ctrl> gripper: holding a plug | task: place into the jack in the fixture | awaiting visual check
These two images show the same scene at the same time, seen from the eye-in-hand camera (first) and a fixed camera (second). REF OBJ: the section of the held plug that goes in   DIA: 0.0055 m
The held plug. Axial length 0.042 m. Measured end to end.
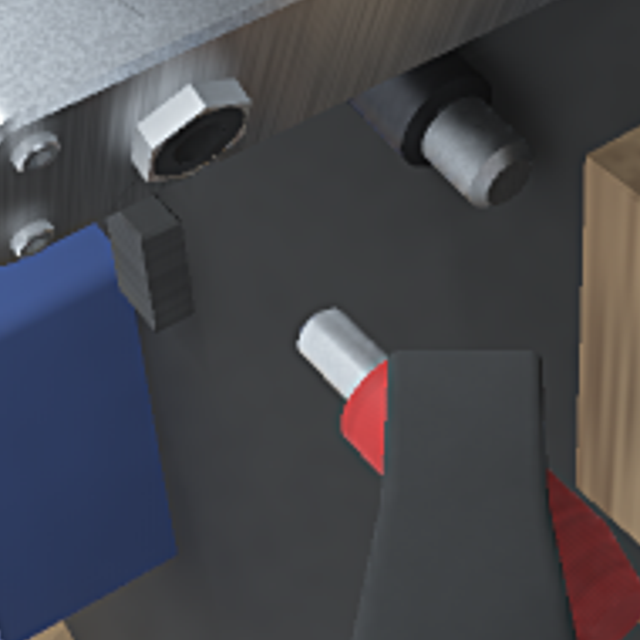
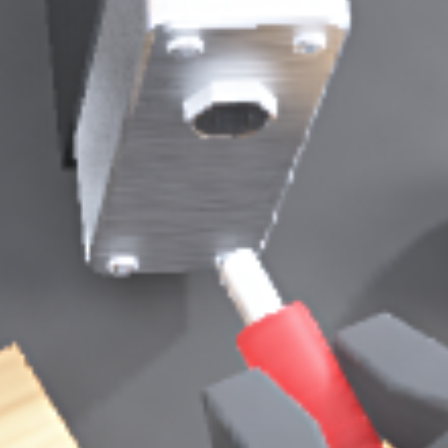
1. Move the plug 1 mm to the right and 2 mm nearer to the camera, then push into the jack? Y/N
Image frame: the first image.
No. Tilt the plug's tail end 8° to the left and 20° further from the camera, pivoting on its tip. Then make that move, and slide it straight in.
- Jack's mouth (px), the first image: [198, 142]
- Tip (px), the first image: [317, 327]
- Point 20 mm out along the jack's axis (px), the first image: [311, 306]
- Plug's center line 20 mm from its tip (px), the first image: [450, 459]
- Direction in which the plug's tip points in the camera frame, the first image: [-0.63, -0.53, 0.57]
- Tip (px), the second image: [232, 257]
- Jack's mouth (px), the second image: [231, 119]
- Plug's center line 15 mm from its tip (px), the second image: [283, 349]
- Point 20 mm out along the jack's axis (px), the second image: [246, 247]
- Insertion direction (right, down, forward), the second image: [-0.04, -0.92, 0.40]
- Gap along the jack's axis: 21 mm
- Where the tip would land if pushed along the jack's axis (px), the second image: [216, 120]
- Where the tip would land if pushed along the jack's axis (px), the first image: [197, 153]
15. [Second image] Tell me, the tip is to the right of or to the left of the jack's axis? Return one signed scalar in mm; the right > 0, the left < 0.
-2
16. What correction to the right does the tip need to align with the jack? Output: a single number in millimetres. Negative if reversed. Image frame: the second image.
2
